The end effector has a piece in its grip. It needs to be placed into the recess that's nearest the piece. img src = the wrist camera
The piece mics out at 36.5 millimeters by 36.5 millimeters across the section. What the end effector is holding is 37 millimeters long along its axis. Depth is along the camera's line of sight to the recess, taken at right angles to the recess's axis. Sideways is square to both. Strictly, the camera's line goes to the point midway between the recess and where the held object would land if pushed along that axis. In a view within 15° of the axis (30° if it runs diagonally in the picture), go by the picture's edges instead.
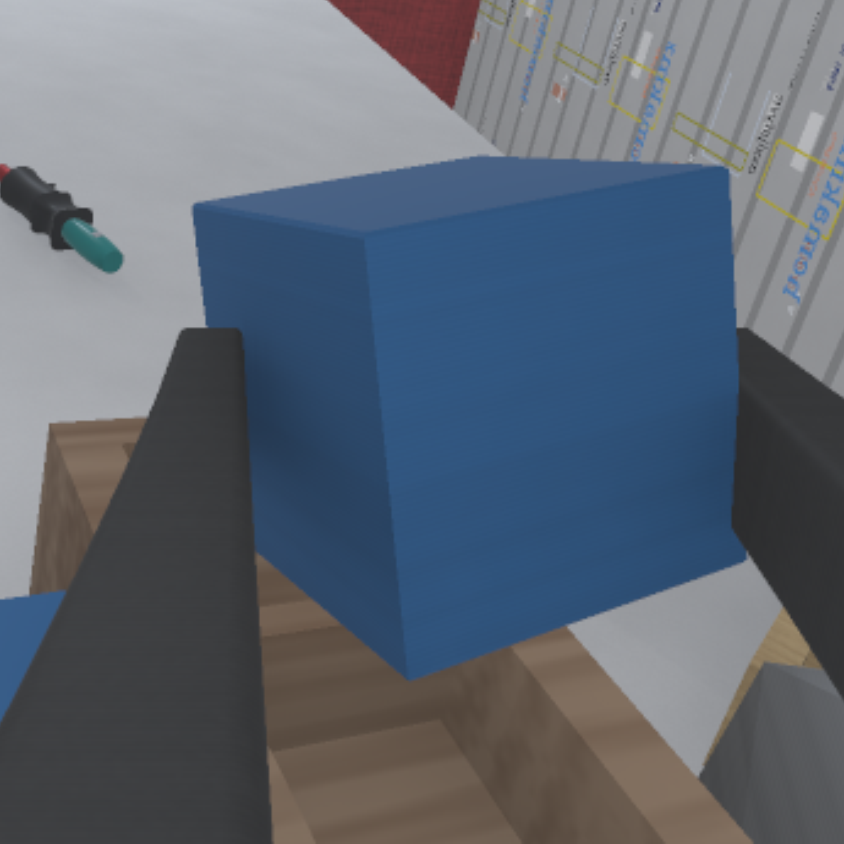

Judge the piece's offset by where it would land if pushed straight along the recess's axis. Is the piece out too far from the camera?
No

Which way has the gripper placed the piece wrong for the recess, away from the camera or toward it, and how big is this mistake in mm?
Toward the camera, 2.7 mm.

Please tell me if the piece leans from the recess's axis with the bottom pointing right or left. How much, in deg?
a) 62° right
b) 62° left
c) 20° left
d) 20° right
d

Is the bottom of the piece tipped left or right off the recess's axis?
right

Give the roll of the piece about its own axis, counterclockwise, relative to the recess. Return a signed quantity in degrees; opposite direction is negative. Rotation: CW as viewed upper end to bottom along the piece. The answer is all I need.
+1

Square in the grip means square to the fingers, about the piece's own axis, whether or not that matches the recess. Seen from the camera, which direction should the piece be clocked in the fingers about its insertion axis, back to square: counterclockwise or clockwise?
clockwise

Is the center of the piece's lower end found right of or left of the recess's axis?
left

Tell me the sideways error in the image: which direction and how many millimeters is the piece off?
Left, 2.3 mm

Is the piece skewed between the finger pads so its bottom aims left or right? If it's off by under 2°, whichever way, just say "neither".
right

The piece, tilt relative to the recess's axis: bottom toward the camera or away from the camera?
toward

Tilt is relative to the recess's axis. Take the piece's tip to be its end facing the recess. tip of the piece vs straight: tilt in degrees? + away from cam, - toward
-8°
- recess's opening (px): (429, 739)
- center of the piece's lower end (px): (466, 548)
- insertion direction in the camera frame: [-0.16, 0.90, 0.40]
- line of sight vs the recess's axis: 47°
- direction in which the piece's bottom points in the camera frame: [0.12, 0.98, 0.16]
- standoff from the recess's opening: 27.8 mm
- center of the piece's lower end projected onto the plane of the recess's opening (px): (404, 747)
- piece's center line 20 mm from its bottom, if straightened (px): (519, 378)
